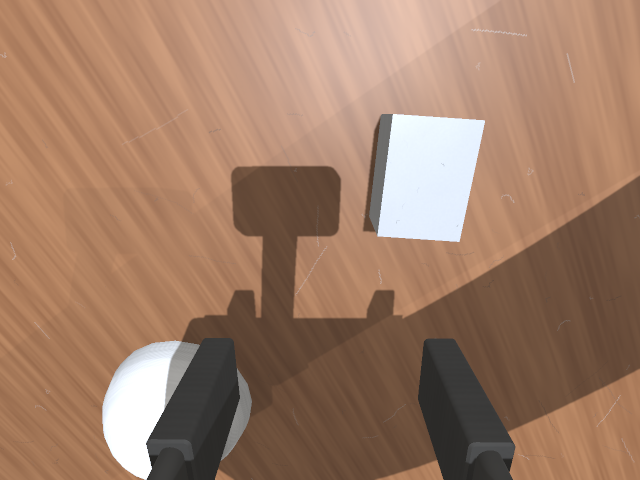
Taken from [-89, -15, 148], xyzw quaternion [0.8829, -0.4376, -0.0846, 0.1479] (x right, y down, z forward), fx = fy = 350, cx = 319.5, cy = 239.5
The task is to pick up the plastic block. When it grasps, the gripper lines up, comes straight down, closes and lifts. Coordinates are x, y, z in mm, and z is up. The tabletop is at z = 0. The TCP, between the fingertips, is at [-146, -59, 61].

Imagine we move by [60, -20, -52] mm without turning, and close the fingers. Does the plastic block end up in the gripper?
No
